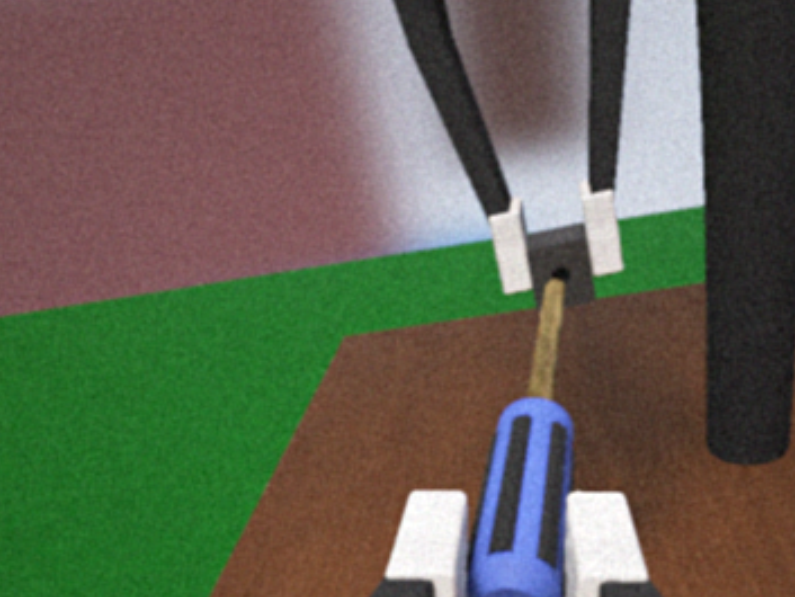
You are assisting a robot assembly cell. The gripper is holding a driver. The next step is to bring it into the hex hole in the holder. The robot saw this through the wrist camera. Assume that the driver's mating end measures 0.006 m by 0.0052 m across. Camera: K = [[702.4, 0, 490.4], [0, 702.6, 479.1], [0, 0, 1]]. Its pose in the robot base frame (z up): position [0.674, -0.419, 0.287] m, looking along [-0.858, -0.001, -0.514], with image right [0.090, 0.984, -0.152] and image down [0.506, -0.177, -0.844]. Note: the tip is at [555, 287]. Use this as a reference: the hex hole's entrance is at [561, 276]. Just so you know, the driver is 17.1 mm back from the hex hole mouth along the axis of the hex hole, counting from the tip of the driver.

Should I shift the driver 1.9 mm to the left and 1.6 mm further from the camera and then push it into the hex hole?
No. That move goes the wrong way. Tilt the driver's tail end 4° to the right and 8° nearer to the camera, pivoting on its tip. Roll it 3° anticlockwise, as seen from its tail end. Shift the driver 1.9 mm to the right and 1.6 mm further from the camera. Then guide it straight in.
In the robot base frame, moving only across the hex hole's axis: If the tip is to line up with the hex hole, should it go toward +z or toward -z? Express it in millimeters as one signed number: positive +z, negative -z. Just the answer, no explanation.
-1.8
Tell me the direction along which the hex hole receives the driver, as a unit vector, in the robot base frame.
[-0.99, 0.17, 0.00]
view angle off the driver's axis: 25°
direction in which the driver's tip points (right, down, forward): [0.13, -0.64, 0.76]
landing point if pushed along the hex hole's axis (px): [555, 271]
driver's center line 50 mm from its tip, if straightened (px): [555, 350]
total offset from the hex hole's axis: 2.5 mm
